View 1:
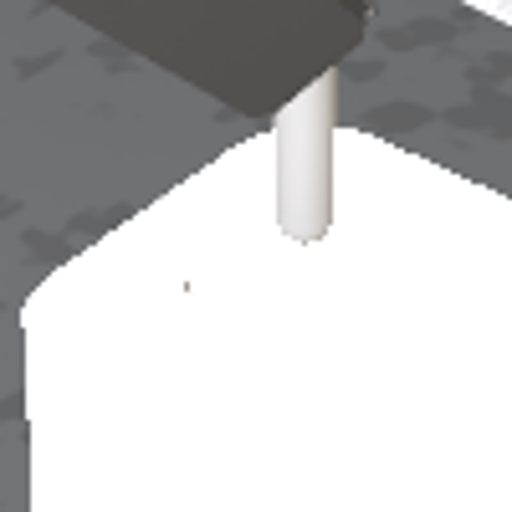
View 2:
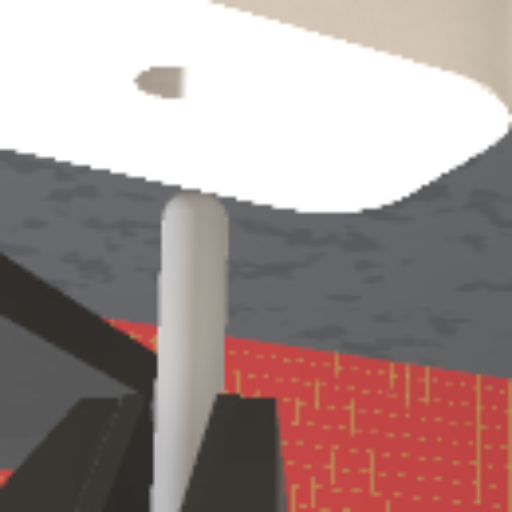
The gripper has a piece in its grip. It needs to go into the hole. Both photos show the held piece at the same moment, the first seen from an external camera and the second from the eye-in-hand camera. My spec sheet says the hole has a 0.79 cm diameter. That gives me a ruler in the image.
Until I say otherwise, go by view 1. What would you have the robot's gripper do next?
Shift the piece 9 mm left and 1 mm away from the camera. Then guide it straight in.
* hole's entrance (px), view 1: x=221, y=285
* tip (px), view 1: x=304, y=238
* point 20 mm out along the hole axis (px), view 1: x=218, y=130
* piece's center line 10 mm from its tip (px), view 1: x=304, y=160
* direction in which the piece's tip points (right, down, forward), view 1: [0.06, 0.77, 0.64]
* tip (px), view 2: x=196, y=192
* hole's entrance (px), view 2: x=180, y=85
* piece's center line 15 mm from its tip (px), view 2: x=191, y=344
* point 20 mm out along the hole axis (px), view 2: x=173, y=298
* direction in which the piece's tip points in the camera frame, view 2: [0.00, -0.99, 0.15]
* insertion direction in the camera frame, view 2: [0.00, -0.99, 0.15]
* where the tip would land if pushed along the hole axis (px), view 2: x=198, y=125
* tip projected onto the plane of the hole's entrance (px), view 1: x=305, y=290
